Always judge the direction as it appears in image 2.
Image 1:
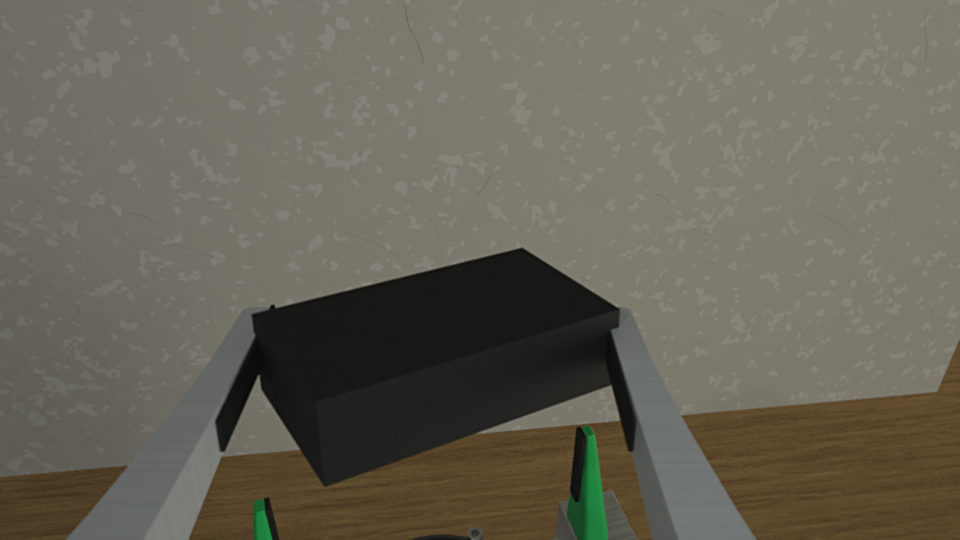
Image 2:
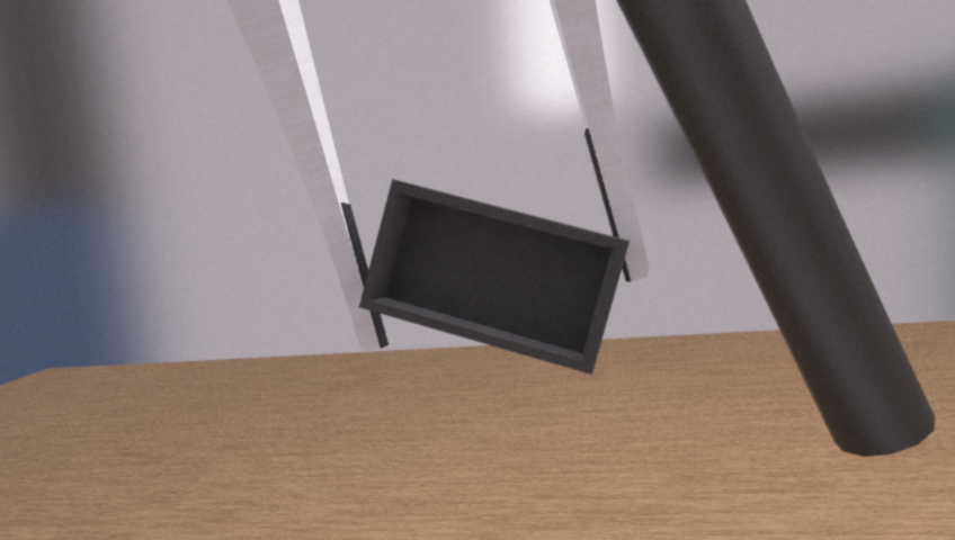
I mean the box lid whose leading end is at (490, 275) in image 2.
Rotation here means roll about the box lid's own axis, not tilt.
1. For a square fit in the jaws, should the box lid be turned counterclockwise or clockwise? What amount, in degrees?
counterclockwise, 31°
